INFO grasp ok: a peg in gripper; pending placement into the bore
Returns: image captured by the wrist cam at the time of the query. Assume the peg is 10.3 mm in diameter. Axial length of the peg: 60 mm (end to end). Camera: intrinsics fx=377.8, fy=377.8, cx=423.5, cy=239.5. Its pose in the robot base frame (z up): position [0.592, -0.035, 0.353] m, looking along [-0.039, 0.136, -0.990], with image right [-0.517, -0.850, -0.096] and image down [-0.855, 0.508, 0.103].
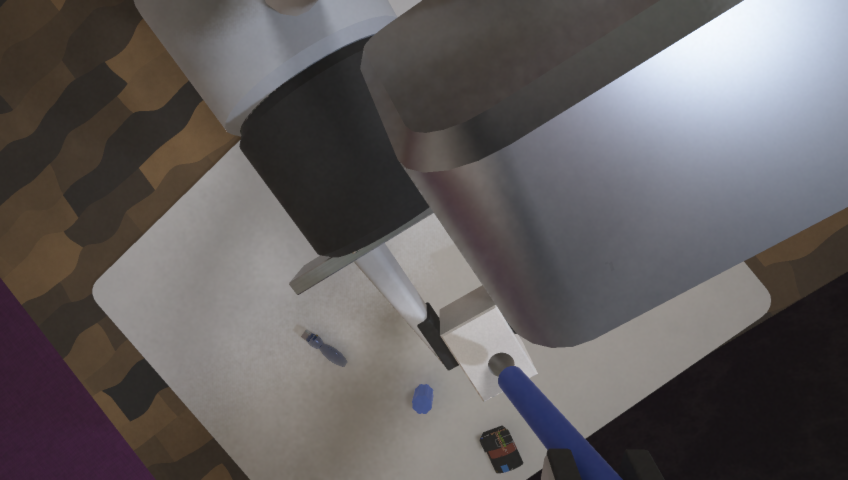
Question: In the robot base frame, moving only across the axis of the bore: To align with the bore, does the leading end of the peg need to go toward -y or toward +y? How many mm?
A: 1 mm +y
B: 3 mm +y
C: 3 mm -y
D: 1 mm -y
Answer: A

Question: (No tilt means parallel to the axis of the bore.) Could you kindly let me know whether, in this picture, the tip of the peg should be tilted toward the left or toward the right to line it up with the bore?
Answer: The tip should be tilted toward the right.

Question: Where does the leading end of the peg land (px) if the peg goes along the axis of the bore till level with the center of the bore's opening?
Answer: x=505, y=365

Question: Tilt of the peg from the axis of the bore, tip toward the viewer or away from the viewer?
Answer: toward

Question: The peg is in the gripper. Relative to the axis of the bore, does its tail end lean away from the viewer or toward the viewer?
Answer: away

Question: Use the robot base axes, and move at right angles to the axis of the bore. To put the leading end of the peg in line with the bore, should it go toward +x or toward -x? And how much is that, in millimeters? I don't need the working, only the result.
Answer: 1 mm +x

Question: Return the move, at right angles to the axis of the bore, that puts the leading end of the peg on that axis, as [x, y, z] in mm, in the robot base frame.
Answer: [1.0, 1.5, 0.1]

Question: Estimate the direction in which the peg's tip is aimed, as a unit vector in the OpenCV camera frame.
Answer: [-0.25, -0.21, 0.95]

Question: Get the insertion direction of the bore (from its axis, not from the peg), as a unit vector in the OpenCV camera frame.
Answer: [0.03, -0.20, 0.98]

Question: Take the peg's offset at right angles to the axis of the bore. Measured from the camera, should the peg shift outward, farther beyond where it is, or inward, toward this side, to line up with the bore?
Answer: Inward

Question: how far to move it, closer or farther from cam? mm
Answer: closer, 1 mm

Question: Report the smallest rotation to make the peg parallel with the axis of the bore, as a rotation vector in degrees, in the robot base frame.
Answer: [-13, 9, -2]

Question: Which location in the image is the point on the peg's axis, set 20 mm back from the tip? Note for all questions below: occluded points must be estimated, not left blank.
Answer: x=539, y=412

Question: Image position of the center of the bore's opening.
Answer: x=501, y=364

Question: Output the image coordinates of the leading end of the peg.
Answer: x=510, y=378

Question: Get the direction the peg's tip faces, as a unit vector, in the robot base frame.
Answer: [0.27, 0.23, -0.94]

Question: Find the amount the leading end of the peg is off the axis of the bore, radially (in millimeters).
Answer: 2
